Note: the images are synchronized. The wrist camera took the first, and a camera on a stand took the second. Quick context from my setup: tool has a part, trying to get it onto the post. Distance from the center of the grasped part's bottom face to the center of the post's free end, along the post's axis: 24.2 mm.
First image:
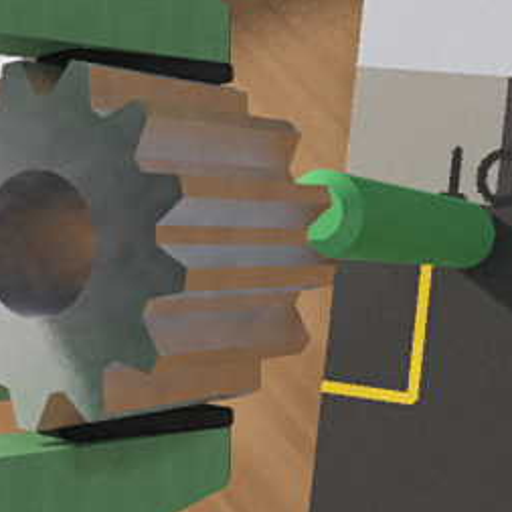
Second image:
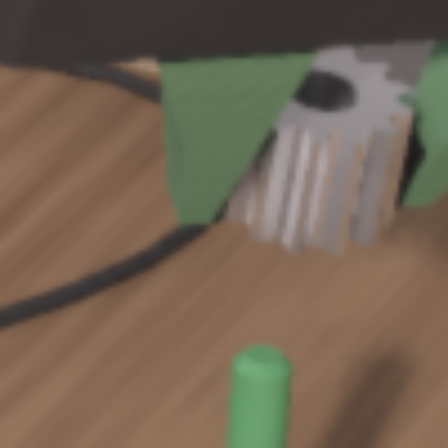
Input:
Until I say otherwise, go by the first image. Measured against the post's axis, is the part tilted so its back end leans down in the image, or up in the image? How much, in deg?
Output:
Down, 3°

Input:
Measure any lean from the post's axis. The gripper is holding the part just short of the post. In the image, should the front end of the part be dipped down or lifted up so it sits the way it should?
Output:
down

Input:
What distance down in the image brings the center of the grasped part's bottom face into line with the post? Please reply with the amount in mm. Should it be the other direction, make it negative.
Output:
-4.1

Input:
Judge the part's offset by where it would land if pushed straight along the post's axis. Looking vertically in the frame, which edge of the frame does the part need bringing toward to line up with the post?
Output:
The top edge

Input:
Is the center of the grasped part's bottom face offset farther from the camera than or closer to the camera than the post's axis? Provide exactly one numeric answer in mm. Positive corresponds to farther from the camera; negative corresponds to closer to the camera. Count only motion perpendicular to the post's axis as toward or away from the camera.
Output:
-0.7

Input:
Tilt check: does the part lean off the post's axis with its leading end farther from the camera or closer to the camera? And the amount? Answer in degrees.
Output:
Closer, 8°
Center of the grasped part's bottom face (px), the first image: [199, 244]
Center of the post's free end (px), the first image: [316, 212]
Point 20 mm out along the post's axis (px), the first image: [222, 197]
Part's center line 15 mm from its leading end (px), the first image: [76, 244]
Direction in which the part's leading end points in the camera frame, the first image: [0.43, 0.00, 0.90]
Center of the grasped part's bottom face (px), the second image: [300, 202]
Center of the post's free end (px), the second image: [263, 354]
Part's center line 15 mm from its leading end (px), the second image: [317, 115]
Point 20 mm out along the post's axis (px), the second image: [272, 232]
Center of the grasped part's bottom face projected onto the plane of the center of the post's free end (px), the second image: [289, 350]
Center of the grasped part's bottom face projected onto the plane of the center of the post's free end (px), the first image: [317, 253]

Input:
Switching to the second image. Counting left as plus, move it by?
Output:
3.7 mm

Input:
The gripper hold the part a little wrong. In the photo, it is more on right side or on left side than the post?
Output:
Right side

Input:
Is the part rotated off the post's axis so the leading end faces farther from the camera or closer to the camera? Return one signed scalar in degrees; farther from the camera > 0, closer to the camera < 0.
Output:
+6

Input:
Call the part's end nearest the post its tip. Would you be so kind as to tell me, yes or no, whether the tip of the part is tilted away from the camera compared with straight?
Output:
Yes
